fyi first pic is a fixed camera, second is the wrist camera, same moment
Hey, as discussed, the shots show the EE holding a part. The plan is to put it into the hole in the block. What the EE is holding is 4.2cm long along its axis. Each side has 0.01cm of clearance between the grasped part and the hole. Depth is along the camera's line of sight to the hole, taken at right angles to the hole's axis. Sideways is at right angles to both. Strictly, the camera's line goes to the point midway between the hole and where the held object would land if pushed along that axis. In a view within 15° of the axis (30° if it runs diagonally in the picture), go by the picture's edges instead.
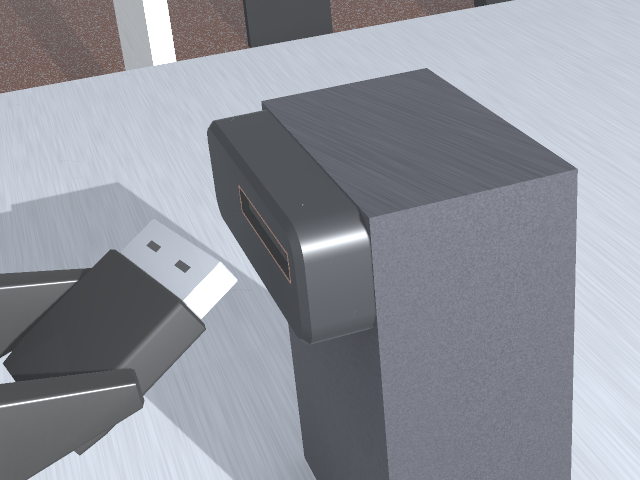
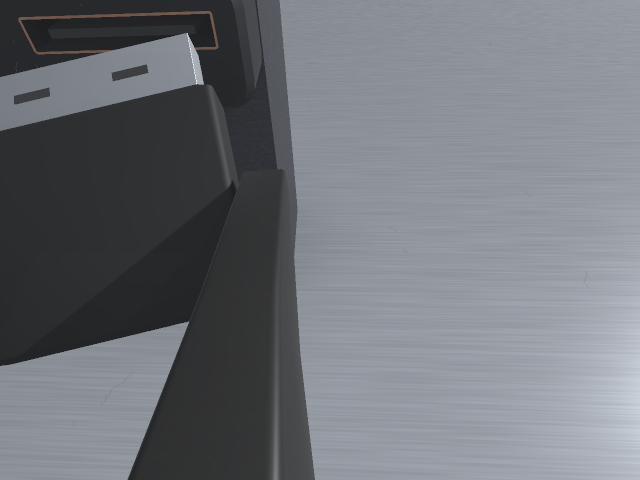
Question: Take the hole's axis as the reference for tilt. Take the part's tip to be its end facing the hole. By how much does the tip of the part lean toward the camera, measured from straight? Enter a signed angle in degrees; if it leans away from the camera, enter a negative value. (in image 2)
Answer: 7°
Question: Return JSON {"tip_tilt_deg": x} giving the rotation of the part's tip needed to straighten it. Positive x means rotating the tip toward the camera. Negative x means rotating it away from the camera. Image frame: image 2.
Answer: {"tip_tilt_deg": -7}
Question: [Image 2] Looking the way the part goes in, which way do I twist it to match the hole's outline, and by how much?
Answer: Clockwise, 4°
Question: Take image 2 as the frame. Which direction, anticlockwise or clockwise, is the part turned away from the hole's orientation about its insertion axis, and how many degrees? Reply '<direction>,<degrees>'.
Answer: anticlockwise,4
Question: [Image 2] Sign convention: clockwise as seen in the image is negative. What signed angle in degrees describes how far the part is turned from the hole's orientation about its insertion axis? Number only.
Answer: 4
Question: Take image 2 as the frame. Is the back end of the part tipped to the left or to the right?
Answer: right
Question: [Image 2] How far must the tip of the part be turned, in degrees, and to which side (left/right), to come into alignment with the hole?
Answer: 32 degrees, right
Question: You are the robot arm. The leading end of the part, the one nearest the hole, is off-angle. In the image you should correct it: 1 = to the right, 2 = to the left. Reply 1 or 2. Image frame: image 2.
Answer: 1
